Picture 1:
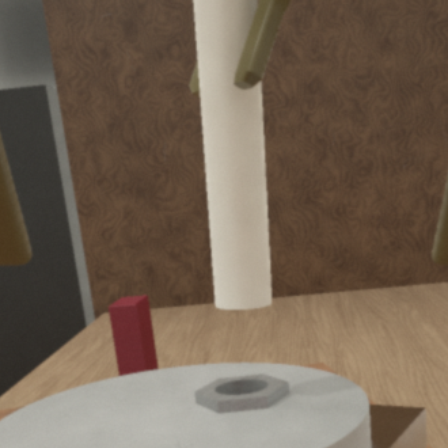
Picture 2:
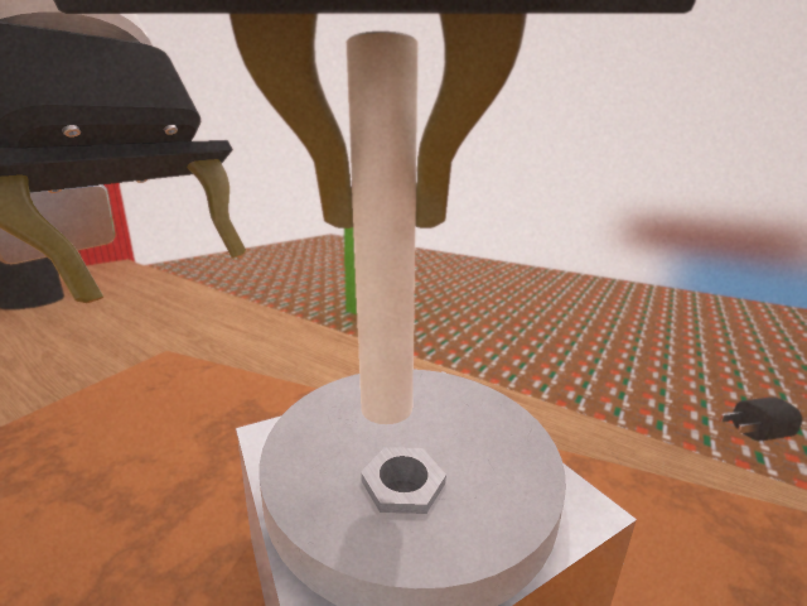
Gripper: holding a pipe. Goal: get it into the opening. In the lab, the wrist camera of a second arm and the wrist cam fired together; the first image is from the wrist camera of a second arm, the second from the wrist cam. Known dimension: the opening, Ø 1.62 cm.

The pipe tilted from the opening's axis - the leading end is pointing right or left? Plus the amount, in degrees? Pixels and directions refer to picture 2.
Right, 1 degree
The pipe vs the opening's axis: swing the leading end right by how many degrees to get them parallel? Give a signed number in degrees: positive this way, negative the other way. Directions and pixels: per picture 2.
-1
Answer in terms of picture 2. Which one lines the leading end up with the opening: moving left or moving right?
Right
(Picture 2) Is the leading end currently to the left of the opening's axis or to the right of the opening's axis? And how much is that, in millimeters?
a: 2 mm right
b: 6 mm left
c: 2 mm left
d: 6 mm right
b
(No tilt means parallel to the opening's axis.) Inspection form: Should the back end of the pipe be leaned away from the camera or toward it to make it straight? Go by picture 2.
The back end should be leaned 2° away from the camera.
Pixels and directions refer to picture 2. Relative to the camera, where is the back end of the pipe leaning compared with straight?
Toward the camera
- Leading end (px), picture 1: (243, 304)
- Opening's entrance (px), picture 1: (241, 386)
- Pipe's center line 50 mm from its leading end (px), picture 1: (232, 114)
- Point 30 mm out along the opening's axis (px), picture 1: (230, 286)
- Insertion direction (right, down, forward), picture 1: [0.10, 0.95, 0.30]
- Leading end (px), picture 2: (386, 407)
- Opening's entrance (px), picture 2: (403, 473)
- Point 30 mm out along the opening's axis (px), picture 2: (406, 394)
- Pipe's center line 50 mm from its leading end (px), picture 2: (384, 248)
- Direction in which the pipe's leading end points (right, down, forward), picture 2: [0.00, 0.93, 0.36]
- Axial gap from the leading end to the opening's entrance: 25 mm
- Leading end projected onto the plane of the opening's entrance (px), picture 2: (385, 473)
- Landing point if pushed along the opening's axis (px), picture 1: (252, 390)
